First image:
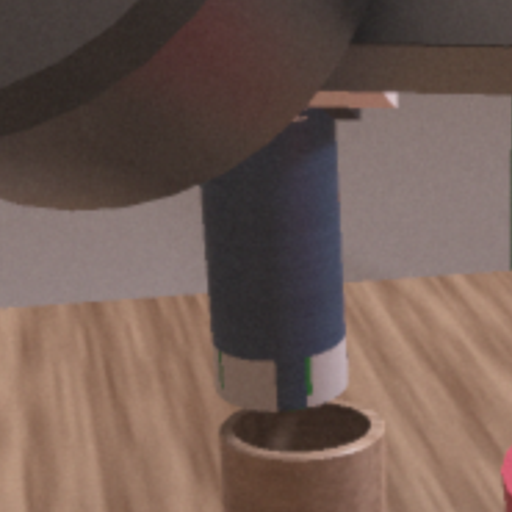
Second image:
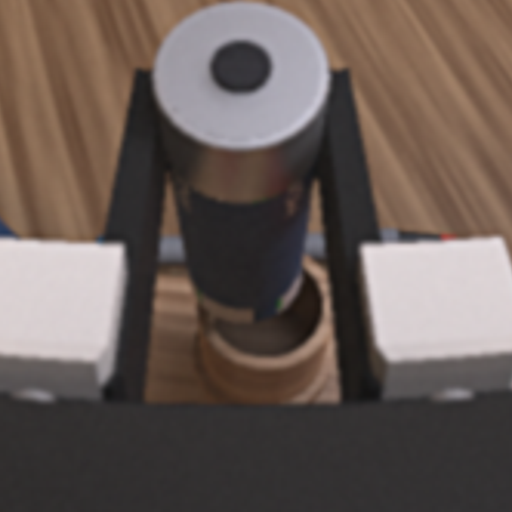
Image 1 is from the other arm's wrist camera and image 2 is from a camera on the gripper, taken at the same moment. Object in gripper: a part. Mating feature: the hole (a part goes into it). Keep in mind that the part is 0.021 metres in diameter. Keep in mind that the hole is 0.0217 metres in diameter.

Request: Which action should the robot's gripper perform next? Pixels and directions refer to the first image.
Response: Swing the part's upper end 3.2° farther from the camera, pivoting on its lower end. Shift the part 2.9 mm right and 5.9 mm closer to the camera. Then guide it straight in.
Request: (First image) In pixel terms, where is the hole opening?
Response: (302, 426)
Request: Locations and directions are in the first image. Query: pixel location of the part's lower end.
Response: (281, 386)
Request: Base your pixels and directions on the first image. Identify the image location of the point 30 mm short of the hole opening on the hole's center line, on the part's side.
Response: (295, 241)
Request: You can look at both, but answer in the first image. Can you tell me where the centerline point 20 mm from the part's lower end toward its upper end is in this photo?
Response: (274, 267)
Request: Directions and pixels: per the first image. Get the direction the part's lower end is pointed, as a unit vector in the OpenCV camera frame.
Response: [0.02, 0.91, 0.42]
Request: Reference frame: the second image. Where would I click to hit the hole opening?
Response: (266, 304)
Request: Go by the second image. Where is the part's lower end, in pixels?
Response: (244, 270)
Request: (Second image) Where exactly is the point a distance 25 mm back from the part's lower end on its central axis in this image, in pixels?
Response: (243, 219)
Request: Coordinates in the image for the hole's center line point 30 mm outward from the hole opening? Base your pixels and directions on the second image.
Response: (270, 238)
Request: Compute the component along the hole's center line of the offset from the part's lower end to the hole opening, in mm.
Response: 4.6
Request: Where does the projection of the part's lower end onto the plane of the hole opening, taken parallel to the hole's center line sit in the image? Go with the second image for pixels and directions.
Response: (244, 280)
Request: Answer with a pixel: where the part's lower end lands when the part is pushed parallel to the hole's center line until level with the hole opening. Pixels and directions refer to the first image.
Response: (283, 413)
